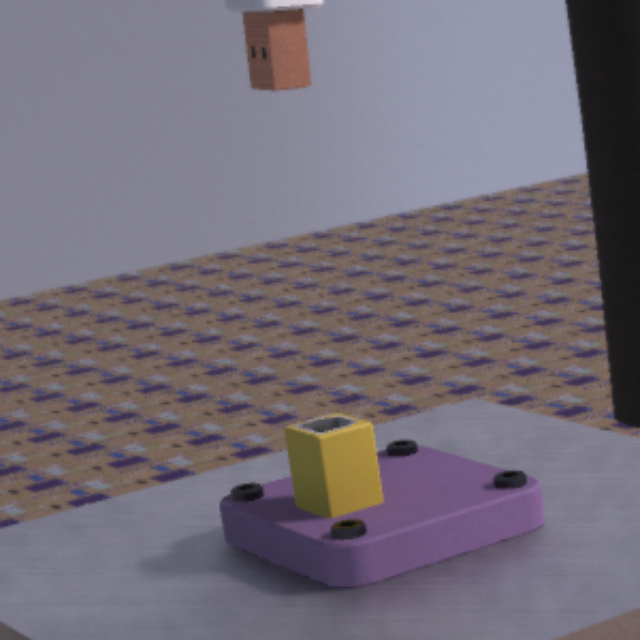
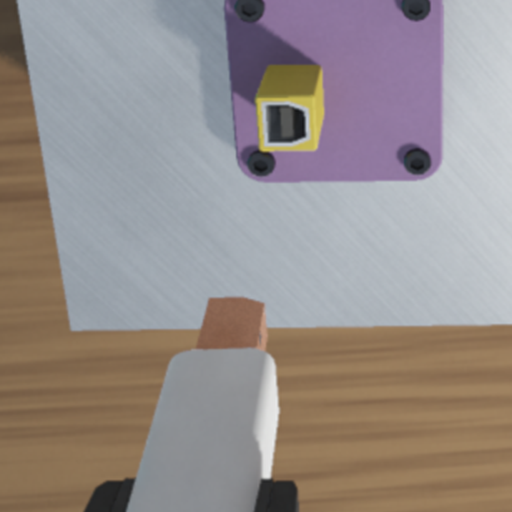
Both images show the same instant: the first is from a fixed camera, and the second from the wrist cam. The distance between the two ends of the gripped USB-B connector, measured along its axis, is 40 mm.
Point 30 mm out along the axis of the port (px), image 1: (301, 248)
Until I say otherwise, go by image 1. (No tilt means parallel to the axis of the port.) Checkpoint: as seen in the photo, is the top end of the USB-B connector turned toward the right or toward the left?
right
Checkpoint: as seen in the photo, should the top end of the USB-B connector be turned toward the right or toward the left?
left
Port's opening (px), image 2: (286, 124)
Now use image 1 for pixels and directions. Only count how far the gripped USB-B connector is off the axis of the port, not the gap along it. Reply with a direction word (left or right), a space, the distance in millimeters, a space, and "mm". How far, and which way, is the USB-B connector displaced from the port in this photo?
right 1.0 mm
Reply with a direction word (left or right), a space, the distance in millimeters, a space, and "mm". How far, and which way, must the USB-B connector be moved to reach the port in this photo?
left 1.0 mm
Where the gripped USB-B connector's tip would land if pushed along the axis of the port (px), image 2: (291, 124)
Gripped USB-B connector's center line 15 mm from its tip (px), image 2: (221, 406)
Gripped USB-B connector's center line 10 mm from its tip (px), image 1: (276, 22)
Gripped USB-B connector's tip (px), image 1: (282, 87)
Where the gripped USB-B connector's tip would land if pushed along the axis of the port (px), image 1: (333, 423)
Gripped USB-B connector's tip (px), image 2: (239, 319)
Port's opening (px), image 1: (327, 424)
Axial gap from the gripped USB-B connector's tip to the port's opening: 55.6 mm
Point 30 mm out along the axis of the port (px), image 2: (261, 211)
